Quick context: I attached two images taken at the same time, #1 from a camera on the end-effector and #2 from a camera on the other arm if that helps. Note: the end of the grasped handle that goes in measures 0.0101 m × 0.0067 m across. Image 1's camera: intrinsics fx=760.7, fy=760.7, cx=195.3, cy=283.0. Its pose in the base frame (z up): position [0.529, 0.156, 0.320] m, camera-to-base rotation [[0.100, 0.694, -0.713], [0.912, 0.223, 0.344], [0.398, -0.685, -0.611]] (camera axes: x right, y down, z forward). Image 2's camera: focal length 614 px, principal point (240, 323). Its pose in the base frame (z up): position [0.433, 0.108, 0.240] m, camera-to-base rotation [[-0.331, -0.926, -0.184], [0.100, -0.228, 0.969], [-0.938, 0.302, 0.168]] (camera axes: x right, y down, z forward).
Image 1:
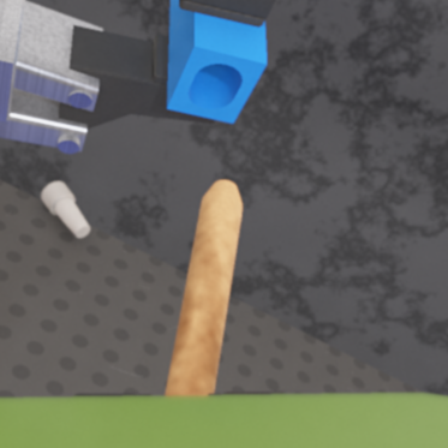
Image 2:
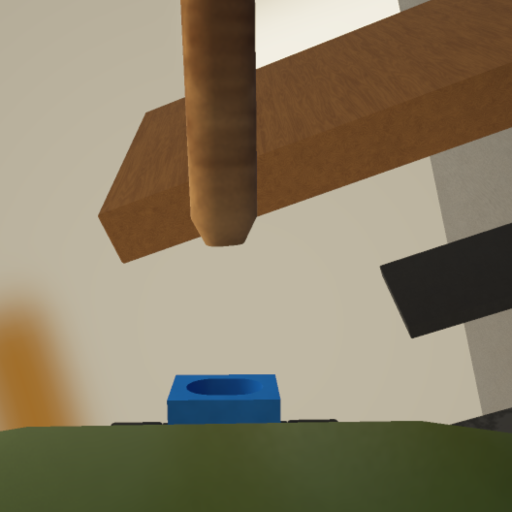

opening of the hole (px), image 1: (215, 87)
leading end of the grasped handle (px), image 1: (224, 191)
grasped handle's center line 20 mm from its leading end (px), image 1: (207, 293)
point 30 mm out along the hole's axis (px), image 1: (215, 229)
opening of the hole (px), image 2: (224, 386)
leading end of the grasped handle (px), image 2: (225, 243)
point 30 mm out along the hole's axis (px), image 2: (222, 190)
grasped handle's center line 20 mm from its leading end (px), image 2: (220, 103)
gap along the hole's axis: 22.2 mm
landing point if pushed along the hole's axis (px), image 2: (226, 383)
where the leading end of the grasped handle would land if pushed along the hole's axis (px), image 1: (223, 90)
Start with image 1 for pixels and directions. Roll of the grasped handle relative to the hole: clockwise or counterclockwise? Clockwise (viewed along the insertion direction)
counterclockwise
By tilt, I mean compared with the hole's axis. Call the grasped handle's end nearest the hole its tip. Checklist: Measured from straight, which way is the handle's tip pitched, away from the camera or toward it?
The tip is pitched 4° away from the camera.
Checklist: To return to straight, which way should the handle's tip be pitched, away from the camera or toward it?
The tip should be pitched 4° toward the camera.
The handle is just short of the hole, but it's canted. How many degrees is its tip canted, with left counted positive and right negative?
-8°
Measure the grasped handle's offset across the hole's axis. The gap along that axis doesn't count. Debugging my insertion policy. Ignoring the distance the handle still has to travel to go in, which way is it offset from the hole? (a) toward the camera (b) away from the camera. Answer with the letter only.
b
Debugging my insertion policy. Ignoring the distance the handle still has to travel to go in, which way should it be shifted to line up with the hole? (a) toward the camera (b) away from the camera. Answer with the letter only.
a
